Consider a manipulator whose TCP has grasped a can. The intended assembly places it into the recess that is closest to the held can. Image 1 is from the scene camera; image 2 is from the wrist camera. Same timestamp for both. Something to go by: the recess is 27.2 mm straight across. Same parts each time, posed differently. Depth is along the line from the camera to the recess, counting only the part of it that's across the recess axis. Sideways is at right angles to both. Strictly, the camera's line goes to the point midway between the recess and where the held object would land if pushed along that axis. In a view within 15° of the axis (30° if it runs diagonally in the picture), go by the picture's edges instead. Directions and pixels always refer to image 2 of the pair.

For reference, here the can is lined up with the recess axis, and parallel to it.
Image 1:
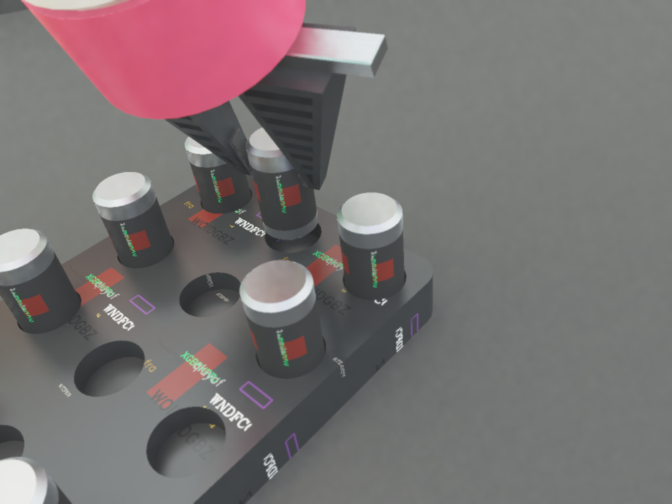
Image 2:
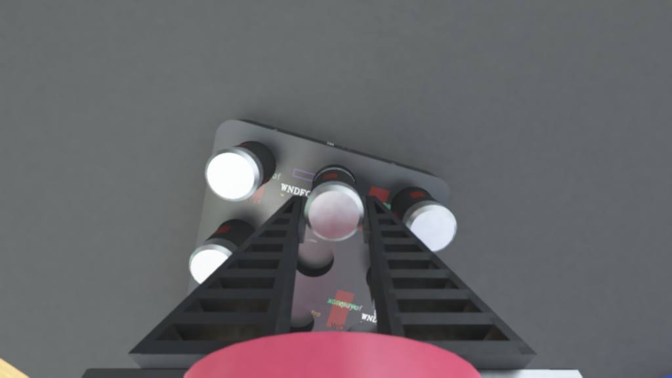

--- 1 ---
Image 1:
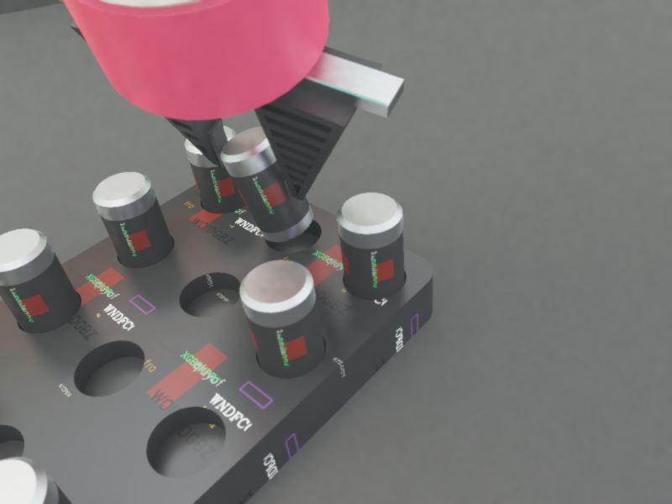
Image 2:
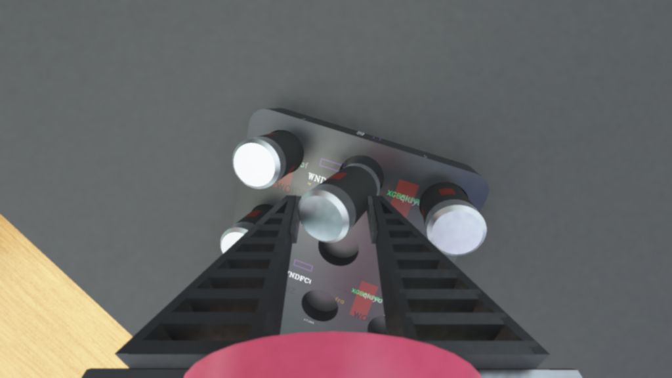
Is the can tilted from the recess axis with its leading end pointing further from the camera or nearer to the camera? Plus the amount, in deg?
Nearer, 9°
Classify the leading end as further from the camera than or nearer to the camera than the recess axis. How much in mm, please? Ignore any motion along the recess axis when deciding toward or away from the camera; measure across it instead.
Further, 1.9 mm
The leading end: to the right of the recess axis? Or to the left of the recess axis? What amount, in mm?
Right, 0.9 mm
